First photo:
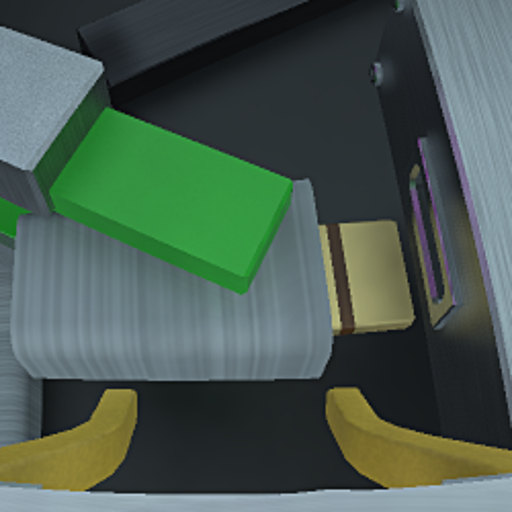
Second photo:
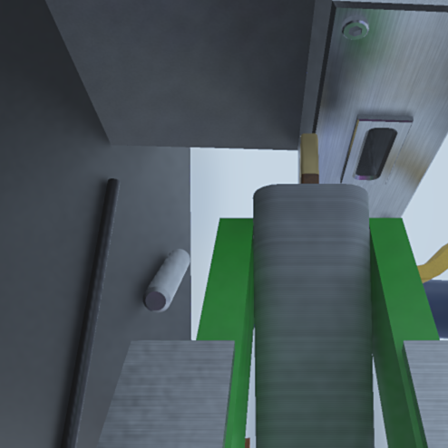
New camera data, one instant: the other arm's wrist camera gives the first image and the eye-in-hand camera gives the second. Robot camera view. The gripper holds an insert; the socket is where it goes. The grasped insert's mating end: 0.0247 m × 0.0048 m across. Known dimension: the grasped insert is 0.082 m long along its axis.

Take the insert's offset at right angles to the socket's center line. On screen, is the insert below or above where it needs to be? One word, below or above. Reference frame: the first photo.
below

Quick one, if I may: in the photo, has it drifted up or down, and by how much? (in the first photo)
Down, 7.5 mm

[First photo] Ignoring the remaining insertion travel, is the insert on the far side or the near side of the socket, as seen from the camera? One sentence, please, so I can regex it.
It is on the far side.
